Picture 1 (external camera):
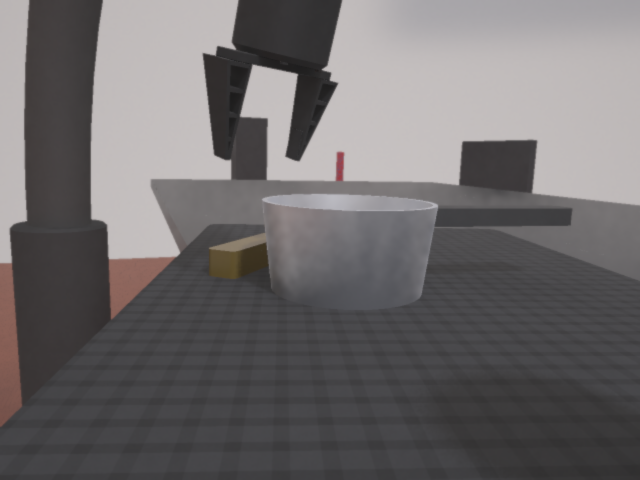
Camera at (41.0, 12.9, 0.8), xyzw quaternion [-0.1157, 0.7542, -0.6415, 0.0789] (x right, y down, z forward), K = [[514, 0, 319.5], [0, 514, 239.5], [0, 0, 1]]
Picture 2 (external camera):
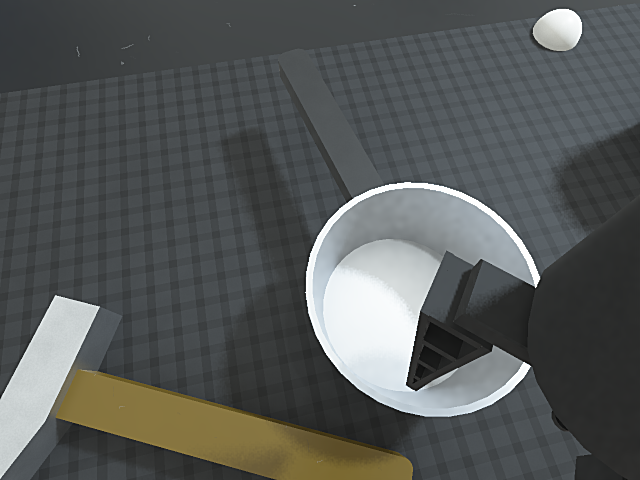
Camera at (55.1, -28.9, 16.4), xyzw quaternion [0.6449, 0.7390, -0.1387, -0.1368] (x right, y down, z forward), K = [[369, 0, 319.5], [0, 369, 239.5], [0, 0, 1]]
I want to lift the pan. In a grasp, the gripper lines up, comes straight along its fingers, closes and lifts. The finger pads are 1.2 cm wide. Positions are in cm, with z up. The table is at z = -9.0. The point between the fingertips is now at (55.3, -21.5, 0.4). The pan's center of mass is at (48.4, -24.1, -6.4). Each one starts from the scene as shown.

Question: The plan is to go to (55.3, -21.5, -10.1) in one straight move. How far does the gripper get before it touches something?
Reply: About 6.4 cm

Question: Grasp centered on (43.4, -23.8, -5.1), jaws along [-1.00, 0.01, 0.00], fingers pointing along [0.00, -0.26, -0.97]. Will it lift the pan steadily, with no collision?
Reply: Yes.

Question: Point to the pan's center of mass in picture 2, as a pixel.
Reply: (400, 289)
